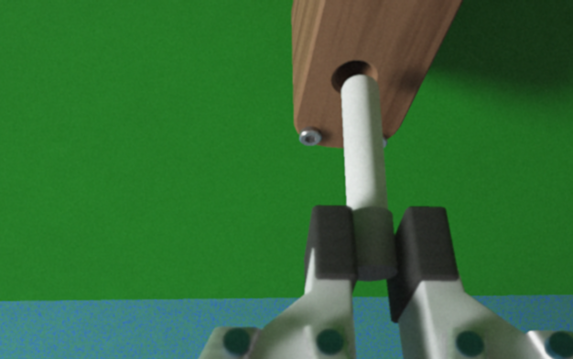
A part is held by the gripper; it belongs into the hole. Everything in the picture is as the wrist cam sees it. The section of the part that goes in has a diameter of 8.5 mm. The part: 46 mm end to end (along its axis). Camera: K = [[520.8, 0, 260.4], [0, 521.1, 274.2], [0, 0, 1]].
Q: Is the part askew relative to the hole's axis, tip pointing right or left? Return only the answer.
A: Right

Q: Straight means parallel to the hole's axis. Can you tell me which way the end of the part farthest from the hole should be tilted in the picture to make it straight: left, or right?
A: Right

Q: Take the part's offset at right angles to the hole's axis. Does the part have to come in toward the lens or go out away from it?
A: out

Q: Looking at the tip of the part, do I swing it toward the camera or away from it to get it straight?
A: Away

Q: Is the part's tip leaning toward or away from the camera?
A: It's leaning toward the camera.

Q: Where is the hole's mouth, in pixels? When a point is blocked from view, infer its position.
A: [354, 78]

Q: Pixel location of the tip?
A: [360, 86]

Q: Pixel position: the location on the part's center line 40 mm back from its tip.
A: [369, 245]

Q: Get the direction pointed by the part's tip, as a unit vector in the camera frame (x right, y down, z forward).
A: [0.01, -0.94, 0.33]

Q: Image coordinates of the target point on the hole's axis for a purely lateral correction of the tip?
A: [356, 100]

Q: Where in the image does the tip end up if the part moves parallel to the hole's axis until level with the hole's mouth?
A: [357, 64]
